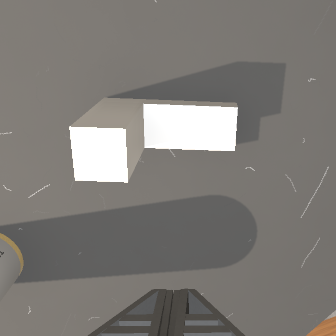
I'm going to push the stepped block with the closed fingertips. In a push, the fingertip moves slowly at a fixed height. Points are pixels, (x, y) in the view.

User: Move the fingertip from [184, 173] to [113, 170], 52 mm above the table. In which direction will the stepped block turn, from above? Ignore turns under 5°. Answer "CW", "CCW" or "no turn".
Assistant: CW
